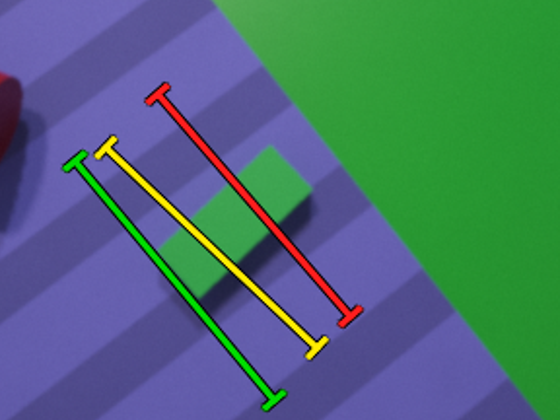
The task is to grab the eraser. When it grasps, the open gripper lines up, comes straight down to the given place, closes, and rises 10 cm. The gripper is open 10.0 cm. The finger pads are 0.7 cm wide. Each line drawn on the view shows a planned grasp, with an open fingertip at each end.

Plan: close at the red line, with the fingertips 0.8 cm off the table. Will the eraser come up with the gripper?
Yes
